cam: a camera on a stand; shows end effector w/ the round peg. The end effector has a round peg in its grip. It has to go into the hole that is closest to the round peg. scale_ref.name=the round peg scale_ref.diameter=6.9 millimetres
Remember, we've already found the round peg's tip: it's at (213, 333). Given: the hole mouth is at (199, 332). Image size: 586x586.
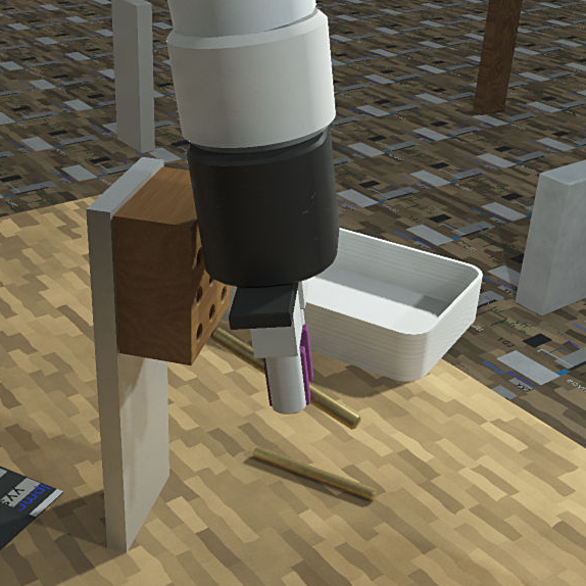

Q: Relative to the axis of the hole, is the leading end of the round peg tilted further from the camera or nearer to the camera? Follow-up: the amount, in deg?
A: further, 5°

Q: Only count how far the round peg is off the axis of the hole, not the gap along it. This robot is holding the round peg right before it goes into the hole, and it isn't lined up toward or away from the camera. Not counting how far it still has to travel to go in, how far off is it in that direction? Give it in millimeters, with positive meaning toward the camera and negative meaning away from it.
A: +3 mm

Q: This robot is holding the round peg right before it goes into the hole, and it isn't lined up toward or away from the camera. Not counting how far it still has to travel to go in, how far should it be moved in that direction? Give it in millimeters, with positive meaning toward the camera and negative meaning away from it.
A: -3 mm

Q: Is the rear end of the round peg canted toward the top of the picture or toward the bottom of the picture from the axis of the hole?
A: down

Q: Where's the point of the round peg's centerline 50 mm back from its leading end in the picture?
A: (305, 391)

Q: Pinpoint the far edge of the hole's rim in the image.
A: (201, 333)

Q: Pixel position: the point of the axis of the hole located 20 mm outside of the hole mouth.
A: (241, 340)

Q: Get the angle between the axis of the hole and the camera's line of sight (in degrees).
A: 75°

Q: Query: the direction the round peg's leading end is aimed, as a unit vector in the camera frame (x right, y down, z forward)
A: [-0.82, -0.51, 0.28]

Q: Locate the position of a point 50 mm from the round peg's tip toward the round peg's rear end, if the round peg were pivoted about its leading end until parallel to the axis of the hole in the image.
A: (322, 351)

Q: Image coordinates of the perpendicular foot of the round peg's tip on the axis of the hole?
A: (214, 335)

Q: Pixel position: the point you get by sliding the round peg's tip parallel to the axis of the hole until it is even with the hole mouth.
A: (198, 330)
